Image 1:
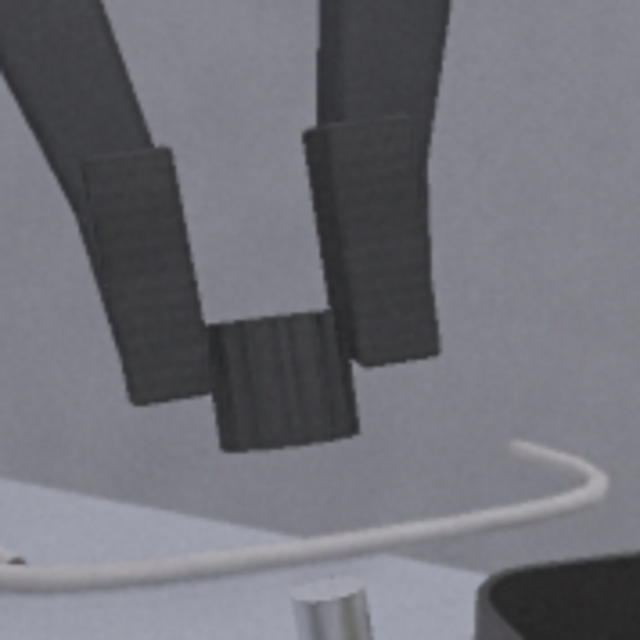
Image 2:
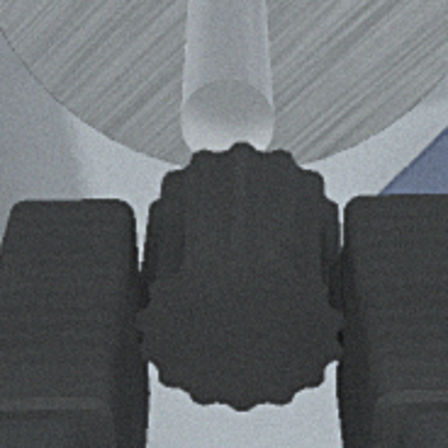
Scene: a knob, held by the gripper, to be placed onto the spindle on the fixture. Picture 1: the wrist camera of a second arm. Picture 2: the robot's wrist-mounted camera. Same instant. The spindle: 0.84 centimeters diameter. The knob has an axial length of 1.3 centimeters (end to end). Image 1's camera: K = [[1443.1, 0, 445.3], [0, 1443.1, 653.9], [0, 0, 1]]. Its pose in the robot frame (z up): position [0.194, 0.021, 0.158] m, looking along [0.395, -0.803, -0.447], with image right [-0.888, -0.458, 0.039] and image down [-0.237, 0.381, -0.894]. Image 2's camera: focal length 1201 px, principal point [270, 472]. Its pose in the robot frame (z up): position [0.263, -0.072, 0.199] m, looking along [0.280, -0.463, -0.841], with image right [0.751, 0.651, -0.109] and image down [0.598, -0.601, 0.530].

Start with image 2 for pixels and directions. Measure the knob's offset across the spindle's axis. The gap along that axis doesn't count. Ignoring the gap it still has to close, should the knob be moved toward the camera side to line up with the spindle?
Yes
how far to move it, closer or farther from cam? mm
closer, 0.9 mm
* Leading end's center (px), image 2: [244, 225]
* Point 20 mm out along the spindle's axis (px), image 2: [228, 236]
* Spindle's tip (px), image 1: [327, 589]
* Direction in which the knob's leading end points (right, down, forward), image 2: [0.01, -0.74, 0.68]
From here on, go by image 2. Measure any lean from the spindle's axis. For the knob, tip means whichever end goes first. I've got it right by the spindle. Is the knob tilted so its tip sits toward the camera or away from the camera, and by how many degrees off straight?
Tip toward the camera, 6°
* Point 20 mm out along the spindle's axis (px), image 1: [298, 412]
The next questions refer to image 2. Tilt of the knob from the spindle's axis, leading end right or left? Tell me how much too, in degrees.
Right, 2°
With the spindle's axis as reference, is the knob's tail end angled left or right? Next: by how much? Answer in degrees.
Left, 2°
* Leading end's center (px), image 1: [290, 442]
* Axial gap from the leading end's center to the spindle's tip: 16.8 mm
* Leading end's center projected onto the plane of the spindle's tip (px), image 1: [315, 589]
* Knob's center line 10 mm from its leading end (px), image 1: [277, 349]
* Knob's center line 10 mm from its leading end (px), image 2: [241, 306]
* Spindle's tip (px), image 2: [227, 123]
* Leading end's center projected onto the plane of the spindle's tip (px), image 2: [241, 133]
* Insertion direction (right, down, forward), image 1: [0.13, 0.93, 0.34]
